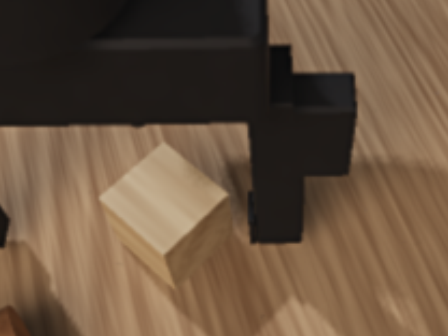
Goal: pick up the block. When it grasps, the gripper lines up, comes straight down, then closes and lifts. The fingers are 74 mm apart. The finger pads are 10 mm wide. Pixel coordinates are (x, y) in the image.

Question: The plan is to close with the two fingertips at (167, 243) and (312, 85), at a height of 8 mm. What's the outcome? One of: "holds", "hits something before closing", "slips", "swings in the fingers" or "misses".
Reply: hits something before closing
